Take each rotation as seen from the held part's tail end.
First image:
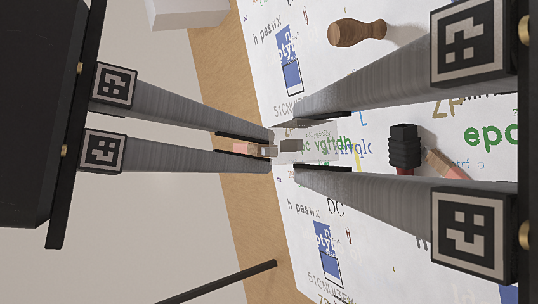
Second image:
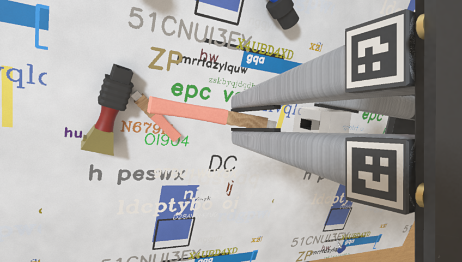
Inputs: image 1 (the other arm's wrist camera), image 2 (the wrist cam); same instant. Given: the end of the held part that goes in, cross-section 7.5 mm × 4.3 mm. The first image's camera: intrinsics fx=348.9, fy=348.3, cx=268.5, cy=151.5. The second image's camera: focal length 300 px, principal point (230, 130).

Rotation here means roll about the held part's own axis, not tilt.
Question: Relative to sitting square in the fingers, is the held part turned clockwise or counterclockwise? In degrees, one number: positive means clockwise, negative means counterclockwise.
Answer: 7
